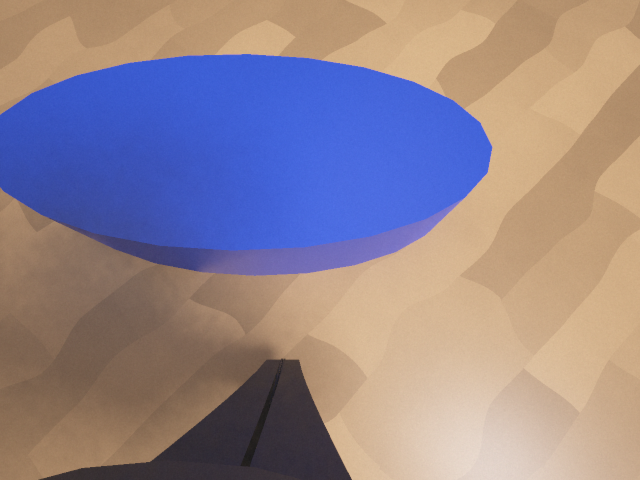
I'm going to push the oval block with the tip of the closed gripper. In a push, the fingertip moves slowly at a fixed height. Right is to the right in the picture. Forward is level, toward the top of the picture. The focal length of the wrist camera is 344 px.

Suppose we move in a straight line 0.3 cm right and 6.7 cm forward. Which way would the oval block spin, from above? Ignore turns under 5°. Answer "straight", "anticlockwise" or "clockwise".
anticlockwise

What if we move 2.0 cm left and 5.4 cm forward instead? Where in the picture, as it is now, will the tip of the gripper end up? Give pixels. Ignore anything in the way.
(235, 229)

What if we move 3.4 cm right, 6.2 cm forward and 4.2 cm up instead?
(403, 155)
